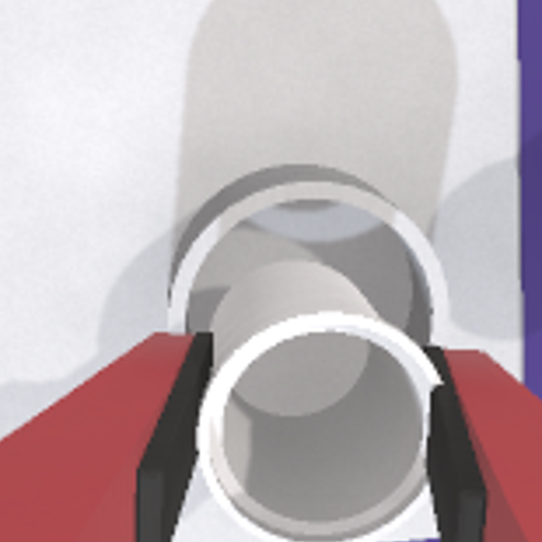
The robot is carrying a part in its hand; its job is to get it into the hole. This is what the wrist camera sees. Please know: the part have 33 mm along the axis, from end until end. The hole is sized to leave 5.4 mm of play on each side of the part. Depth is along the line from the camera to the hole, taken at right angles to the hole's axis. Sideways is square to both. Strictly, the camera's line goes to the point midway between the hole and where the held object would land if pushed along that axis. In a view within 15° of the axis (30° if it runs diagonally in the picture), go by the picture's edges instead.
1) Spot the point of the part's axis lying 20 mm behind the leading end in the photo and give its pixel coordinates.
(311, 393)
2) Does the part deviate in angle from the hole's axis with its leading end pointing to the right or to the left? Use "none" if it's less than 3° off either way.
none
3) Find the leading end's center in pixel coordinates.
(292, 341)
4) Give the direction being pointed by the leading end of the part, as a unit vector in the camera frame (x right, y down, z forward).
[-0.08, -0.24, 0.97]
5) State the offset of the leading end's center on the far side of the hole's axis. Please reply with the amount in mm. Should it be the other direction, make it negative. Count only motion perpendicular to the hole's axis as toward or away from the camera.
1.5
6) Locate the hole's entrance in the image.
(310, 321)
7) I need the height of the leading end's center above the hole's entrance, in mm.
0.7
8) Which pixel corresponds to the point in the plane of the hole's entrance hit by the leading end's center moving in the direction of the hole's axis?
(292, 340)
